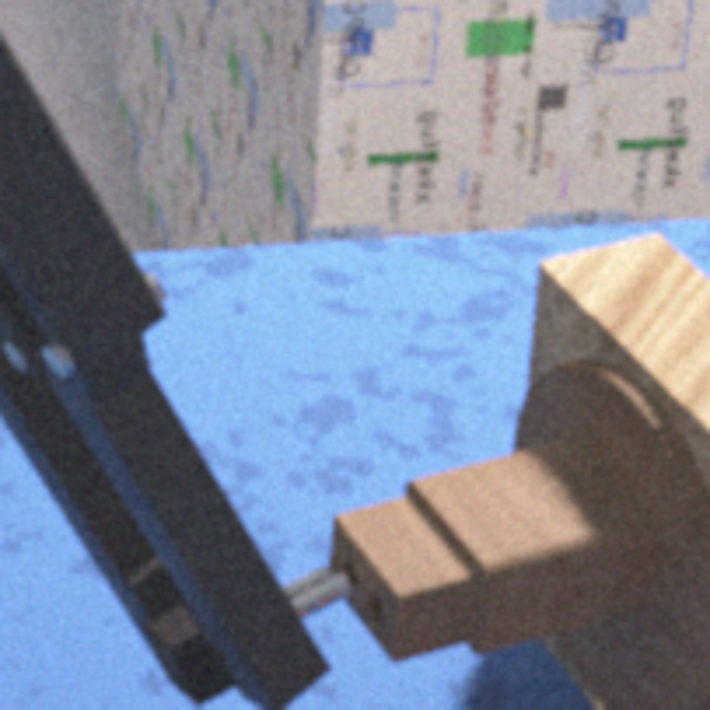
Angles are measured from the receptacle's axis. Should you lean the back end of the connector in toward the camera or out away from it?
toward
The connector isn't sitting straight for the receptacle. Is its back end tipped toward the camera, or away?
Away
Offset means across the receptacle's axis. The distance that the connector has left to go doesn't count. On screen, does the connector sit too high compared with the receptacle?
Yes
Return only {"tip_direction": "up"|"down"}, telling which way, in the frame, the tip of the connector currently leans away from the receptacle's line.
{"tip_direction": "up"}
